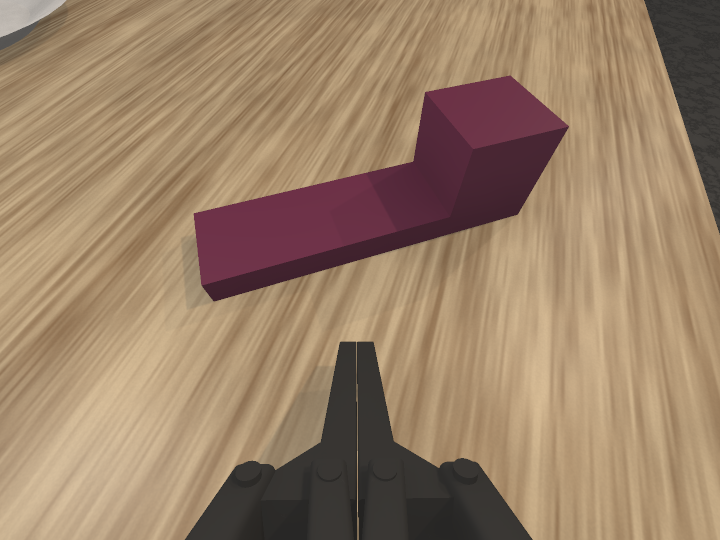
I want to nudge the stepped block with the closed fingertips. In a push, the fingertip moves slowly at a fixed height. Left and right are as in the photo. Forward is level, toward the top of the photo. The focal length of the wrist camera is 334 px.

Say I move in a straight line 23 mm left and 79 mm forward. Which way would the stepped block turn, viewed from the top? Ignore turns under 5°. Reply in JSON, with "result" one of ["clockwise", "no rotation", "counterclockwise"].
{"result": "clockwise"}

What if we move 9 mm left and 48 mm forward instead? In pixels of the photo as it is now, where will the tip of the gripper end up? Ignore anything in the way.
(336, 251)

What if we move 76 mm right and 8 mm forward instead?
(559, 336)

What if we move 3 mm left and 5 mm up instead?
(348, 352)
